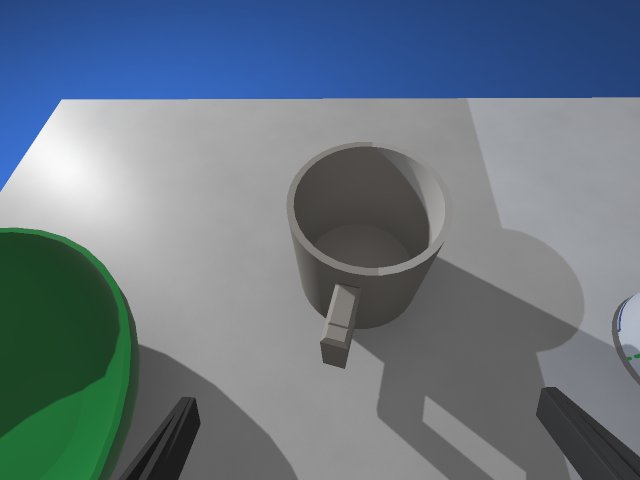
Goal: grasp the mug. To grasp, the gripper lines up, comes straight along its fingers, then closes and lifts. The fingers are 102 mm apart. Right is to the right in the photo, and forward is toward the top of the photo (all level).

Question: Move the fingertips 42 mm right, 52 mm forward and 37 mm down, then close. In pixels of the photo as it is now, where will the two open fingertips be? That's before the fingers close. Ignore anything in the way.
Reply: (332, 293) and (551, 285)

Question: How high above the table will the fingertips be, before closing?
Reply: 58 mm

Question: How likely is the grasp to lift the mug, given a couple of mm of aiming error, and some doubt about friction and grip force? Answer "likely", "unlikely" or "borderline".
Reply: unlikely

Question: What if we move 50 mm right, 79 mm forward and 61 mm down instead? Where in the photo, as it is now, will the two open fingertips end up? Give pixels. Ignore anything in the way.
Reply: (346, 264) and (526, 258)

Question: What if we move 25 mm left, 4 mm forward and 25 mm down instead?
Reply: (158, 403) and (430, 396)

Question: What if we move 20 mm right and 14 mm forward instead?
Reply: (268, 363) and (588, 353)

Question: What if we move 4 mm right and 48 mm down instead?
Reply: (246, 419) and (488, 412)
